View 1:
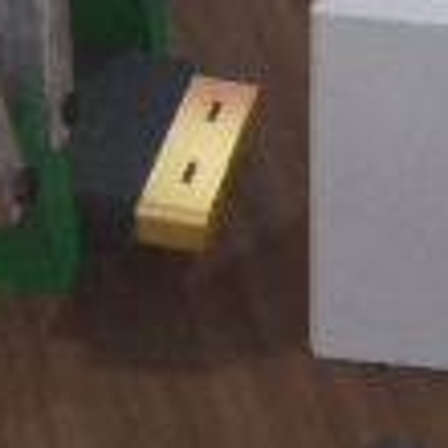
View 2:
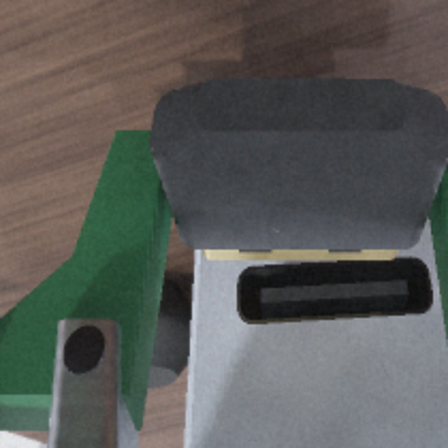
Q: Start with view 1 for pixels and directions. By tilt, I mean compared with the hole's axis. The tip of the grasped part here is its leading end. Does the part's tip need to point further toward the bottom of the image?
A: No

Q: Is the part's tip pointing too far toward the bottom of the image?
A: Yes

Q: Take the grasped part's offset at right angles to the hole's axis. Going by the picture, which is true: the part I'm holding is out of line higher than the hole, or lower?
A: lower

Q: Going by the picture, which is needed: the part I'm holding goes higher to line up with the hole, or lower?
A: higher

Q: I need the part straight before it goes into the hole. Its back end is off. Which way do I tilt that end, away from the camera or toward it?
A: Away from the camera.

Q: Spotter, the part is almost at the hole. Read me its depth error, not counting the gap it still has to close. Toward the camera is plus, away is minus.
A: +3 mm

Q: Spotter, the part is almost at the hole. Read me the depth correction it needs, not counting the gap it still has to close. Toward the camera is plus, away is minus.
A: -3 mm

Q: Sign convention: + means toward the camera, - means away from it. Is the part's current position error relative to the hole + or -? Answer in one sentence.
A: The error is +.
